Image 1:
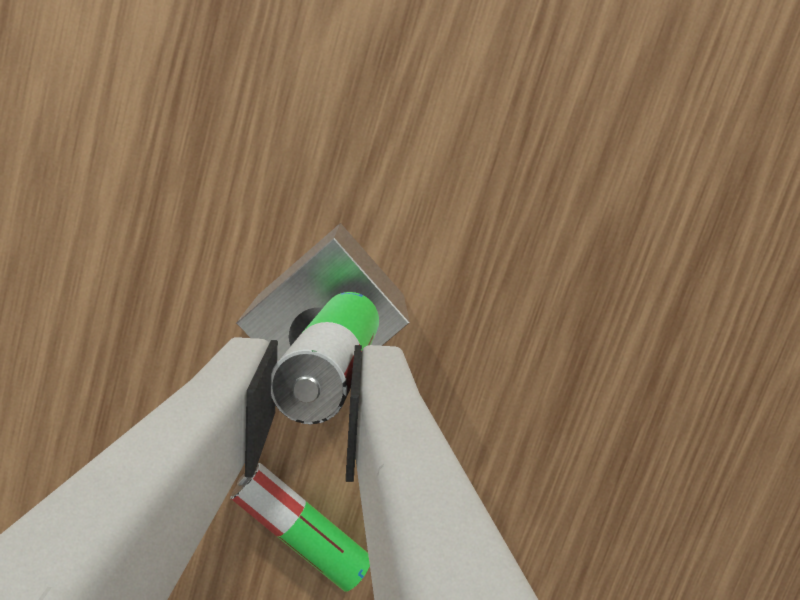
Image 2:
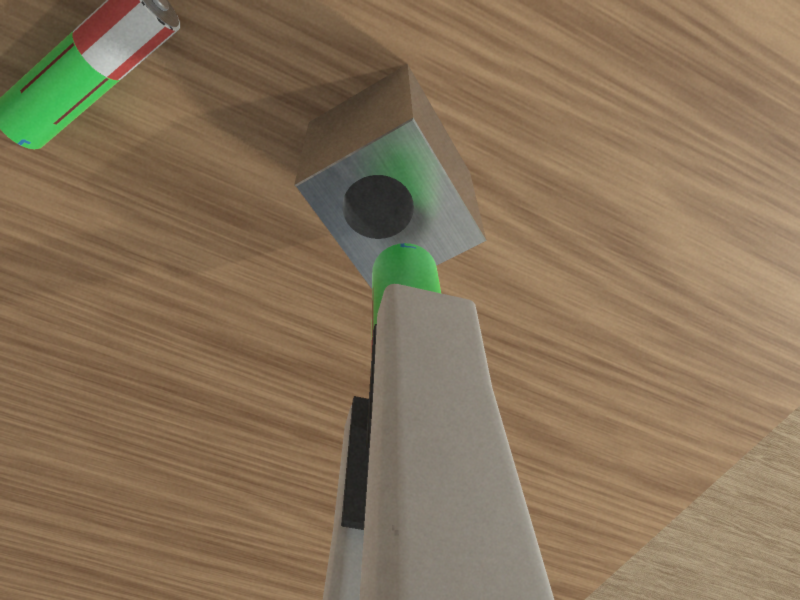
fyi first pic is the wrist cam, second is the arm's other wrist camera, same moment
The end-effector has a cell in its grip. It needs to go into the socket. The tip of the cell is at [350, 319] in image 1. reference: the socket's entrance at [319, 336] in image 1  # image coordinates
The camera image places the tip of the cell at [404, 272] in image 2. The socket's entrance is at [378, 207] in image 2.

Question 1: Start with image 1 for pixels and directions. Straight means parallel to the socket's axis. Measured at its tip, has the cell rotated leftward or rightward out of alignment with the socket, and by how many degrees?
Rightward, 7.3°
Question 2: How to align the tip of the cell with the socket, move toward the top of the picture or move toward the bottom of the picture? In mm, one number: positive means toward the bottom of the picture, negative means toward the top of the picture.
7.4
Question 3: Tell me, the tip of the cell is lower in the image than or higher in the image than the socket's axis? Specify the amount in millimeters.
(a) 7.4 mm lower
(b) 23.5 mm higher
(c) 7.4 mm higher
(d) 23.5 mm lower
c
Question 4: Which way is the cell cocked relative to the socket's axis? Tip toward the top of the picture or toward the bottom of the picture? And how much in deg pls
0.8° up
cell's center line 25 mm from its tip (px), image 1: [332, 348]
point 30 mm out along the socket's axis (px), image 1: [309, 371]
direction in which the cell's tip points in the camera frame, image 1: [0.08, -0.22, 0.97]
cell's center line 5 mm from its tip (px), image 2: [405, 282]
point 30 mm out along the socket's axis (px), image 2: [377, 280]
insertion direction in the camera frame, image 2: [-0.03, -0.57, 0.82]
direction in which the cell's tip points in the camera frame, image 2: [-0.04, -0.46, 0.89]
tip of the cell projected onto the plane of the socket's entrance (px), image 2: [403, 246]
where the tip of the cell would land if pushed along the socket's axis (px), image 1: [352, 309]
